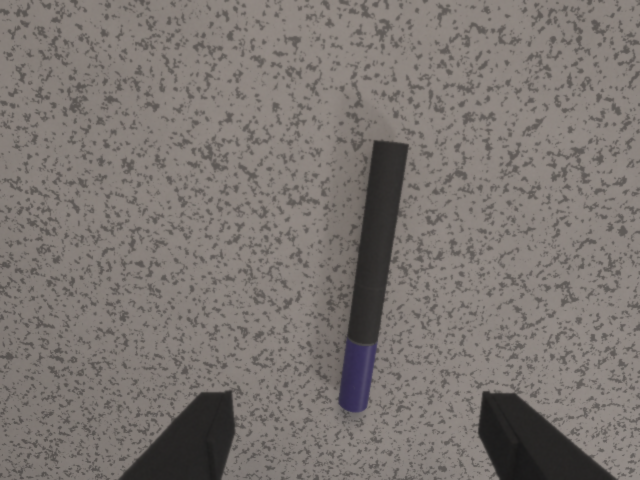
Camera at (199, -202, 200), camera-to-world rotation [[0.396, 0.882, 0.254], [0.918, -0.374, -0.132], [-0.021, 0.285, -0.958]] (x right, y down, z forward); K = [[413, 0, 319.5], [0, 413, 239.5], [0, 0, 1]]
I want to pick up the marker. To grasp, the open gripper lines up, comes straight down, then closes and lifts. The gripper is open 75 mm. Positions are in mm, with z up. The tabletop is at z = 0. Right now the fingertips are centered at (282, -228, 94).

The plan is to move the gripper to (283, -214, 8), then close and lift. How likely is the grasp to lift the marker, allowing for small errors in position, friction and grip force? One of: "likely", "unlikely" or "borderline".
borderline
